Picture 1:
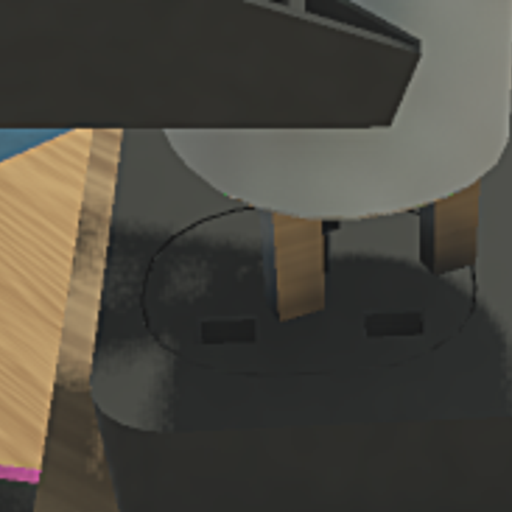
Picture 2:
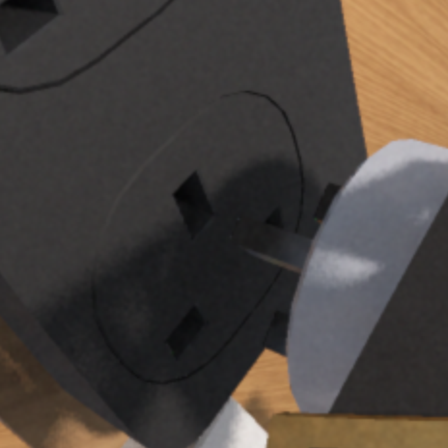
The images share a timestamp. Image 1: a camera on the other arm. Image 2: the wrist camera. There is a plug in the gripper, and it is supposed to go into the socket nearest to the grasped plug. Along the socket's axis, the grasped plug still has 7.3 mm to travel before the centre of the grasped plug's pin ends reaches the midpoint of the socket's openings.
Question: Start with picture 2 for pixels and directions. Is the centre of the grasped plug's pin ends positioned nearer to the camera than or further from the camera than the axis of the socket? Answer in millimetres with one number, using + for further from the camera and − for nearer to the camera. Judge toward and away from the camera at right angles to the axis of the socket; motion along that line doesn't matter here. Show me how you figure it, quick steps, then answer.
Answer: Picture 2: tip at [271, 250], socket at [211, 241]
Picture 1: tip at [339, 249], socket at [310, 283]
Let g be the gap along the axis, d the offset away from picture 2's camera, and s the offset downward in picture 2
s ≈ -2.3 mm
In picture 2 it looks 8.8 mm out along the axis: 0.79 g + 0.61 d + 0.01 s = 8.8
In picture 1 it looks 4.1 mm out along the axis: 0.82 g - 0.51 d - 0.25 s = 4.1
Solving: g = 7.4 mm, d = 4.9 mm
So: 4.9
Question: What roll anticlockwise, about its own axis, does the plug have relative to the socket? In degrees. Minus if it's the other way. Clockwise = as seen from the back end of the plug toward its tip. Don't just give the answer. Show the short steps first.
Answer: Across its tip, its midline runs from [236, 338] to [307, 164]
Matched to the socket, that would run from [217, 321] to [319, 187]
So it's rolled about 26° anticlockwise
So: 26
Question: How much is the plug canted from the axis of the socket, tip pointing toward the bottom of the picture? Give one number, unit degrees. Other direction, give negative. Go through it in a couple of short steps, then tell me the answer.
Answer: Tip at [271, 250]
10 mm back along its center line: [326, 270]
If it were straight, that would be at [324, 272]
The difference has a component of 2.8 px toward the top of the picture
At about 6.99 px/mm, that's 2.8 / 6.99 = 0.4 mm
Its back end leans asin(0.4 / 10) = 2° that way, so its tip points toward the bottom of the picture
So: 2
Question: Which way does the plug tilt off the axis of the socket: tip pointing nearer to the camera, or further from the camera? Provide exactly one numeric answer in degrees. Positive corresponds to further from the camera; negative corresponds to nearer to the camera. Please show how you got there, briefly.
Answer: If it were straight, the plug would be seen about 57° from end-on
It's seen about 58° from end-on
Its back end leans 58 - 57 = 1° further from the camera, so its tip points nearer to the camera
So: -1
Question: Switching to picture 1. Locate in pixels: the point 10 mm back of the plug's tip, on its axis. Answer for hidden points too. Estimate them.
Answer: [337, 180]
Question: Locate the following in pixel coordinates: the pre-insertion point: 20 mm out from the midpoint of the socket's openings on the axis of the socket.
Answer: [296, 149]
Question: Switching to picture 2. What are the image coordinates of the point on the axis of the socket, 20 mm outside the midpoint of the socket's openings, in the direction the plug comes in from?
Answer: [318, 287]
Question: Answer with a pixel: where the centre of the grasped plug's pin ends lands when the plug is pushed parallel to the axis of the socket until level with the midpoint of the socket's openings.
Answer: [234, 234]
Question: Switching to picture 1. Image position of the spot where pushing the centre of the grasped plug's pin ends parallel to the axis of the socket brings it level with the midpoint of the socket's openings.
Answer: [343, 296]
